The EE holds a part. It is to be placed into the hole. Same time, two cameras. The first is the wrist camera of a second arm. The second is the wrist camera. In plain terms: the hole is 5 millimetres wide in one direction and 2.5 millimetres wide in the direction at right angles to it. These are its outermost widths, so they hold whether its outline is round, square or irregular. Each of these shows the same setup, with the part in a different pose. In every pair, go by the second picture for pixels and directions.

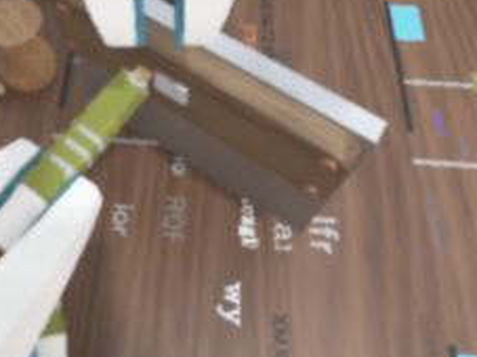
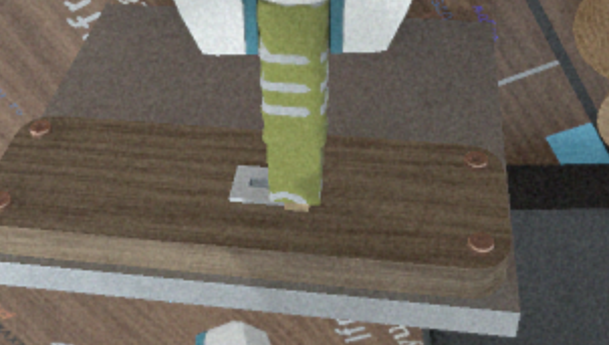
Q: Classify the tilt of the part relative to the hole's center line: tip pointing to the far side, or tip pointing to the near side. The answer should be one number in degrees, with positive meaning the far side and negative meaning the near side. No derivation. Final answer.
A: 3
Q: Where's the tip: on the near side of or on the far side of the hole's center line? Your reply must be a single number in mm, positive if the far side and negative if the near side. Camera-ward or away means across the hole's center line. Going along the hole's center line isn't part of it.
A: -8.4
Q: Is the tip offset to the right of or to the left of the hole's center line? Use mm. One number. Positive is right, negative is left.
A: 6.6
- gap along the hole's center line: 1.8 mm

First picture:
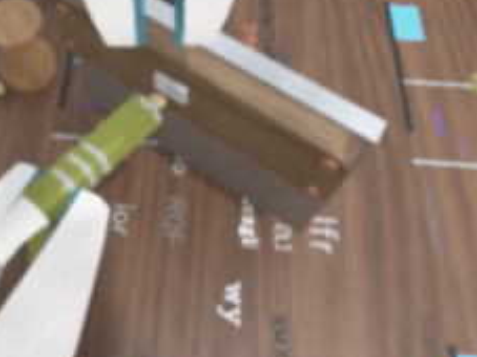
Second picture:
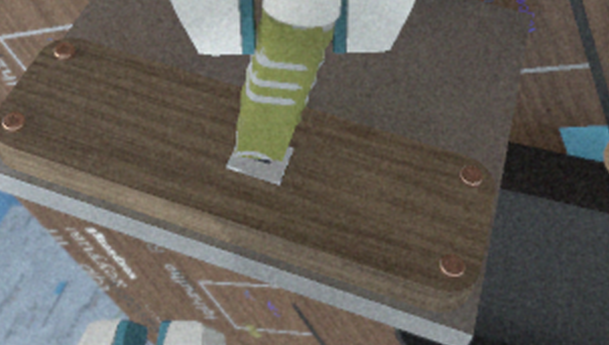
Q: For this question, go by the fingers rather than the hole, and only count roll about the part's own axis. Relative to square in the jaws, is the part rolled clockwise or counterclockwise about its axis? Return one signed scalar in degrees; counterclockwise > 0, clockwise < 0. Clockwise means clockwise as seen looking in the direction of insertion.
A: -2
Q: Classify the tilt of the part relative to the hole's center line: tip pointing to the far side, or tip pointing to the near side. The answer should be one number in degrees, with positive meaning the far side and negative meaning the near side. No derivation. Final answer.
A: 9
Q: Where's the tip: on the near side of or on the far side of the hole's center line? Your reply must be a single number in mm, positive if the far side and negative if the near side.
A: -3.2
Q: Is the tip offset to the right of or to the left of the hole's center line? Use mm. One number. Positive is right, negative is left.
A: -1.0
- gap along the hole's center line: 5.4 mm

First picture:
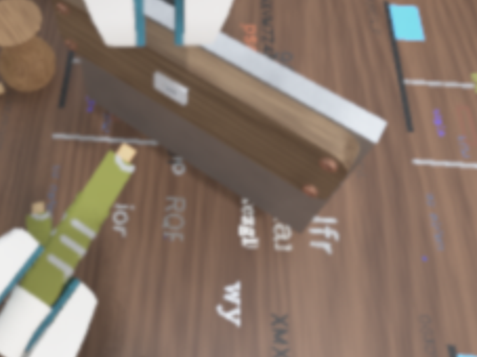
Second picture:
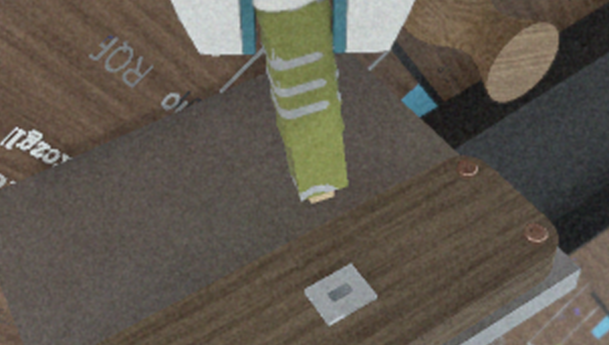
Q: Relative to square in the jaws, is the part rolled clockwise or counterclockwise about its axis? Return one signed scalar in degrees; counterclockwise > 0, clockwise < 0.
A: 16
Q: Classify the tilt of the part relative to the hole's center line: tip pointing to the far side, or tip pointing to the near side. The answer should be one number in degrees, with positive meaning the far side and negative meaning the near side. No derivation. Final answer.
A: 2
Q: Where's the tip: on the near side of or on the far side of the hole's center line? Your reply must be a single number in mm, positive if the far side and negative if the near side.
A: 7.7
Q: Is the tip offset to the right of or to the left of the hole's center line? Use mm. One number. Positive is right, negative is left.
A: -3.1
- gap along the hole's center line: 20.7 mm

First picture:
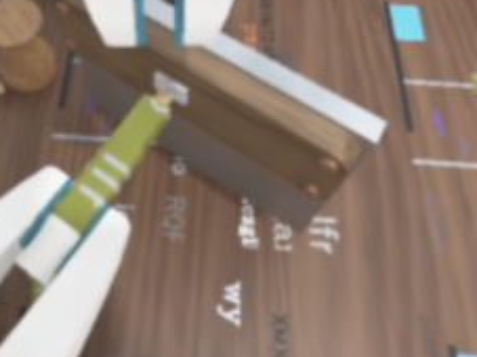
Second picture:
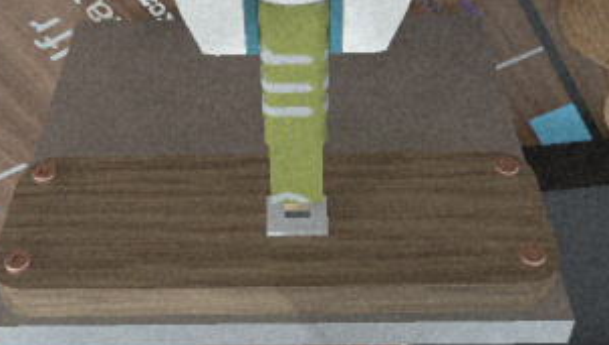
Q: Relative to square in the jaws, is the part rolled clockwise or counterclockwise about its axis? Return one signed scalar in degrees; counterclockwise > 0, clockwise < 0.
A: 0
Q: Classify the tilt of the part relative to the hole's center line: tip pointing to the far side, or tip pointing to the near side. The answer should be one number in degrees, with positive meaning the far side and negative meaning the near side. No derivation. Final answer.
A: 0
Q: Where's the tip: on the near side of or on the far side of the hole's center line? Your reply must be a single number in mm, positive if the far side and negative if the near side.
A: 0.0
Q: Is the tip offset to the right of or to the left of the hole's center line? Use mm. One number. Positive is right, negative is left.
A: 0.0
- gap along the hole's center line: 1.9 mm
